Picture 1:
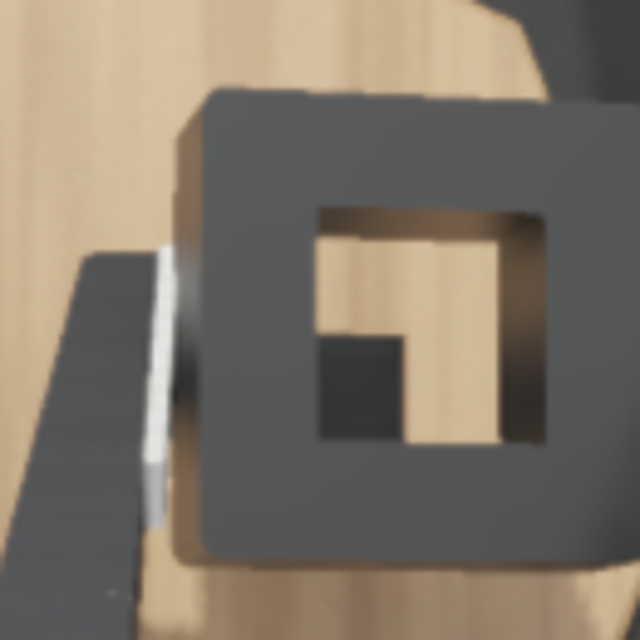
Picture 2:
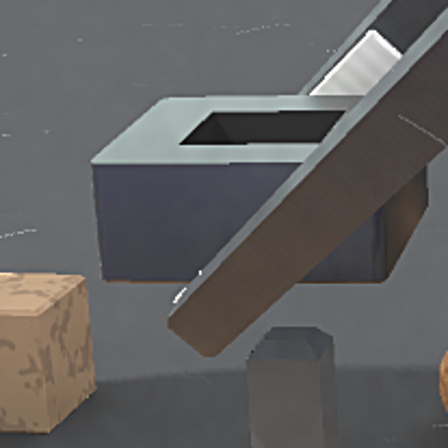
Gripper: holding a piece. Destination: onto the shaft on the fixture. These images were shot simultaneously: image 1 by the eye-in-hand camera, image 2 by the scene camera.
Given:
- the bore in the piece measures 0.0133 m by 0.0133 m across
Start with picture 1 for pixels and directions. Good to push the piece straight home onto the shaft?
Yes. It's lined up and straight, so guide it straight on.
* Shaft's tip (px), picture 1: x=357, y=386
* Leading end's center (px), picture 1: x=390, y=350
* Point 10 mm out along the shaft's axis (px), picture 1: x=393, y=367
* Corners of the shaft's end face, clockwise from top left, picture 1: x=324, y=353, x=389, y=354, x=389, y=420, x=324, y=419
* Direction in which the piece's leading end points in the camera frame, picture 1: [-0.19, 0.15, 0.97]
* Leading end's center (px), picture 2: x=271, y=242
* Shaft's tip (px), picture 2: x=289, y=333
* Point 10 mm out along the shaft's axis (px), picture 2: x=283, y=232
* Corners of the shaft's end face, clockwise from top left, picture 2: x=272, y=326, x=314, y=326, x=306, y=340, x=263, y=339
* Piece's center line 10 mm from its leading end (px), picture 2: x=264, y=139
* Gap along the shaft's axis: 9.0 mm
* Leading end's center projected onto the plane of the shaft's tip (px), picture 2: x=277, y=332
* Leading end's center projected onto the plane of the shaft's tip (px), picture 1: x=357, y=367
